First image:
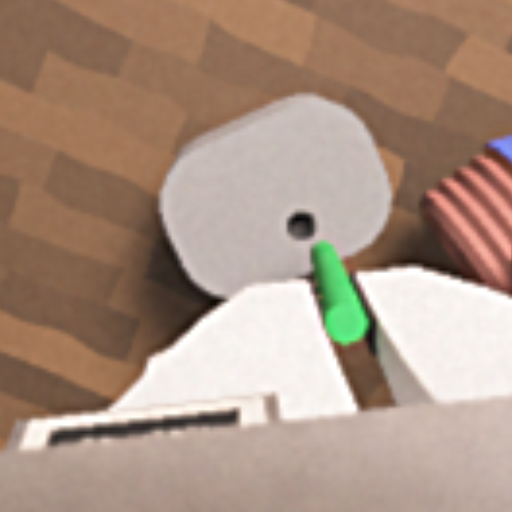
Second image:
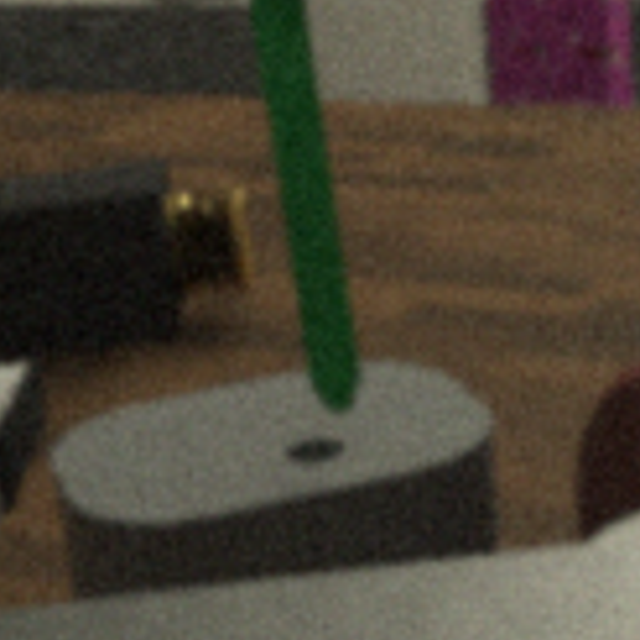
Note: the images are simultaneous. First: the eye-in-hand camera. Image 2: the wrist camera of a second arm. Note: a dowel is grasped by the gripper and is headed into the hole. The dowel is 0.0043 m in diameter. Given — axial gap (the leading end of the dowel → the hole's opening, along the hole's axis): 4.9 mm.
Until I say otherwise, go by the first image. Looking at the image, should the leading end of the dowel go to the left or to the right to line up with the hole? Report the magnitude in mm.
2.9 mm left
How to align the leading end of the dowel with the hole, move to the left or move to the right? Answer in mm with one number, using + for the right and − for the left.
-2.9
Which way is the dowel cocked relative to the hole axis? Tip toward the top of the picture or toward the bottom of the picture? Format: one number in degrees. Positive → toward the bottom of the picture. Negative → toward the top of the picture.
+4
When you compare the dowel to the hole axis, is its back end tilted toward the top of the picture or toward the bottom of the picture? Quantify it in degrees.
4° up
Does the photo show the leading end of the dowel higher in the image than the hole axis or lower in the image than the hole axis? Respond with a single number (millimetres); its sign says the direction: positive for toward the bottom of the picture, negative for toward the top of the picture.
+3.4
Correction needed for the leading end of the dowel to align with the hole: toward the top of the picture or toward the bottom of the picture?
up
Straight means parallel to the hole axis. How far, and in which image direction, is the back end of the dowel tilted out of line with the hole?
4° to the left
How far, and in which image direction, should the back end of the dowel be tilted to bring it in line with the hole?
4° to the right
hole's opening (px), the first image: (301, 226)
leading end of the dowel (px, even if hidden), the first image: (322, 252)
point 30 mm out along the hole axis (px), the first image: (321, 264)
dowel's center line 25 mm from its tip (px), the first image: (330, 277)
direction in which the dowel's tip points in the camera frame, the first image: [0.06, -0.16, 0.99]
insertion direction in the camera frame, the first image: [-0.01, -0.22, 0.98]
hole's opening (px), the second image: (315, 450)
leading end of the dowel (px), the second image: (340, 409)
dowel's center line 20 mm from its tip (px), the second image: (302, 164)
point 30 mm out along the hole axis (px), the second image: (278, 94)
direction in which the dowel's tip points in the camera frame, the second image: [0.14, 0.96, 0.24]
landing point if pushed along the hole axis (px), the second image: (345, 466)
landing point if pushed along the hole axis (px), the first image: (318, 246)
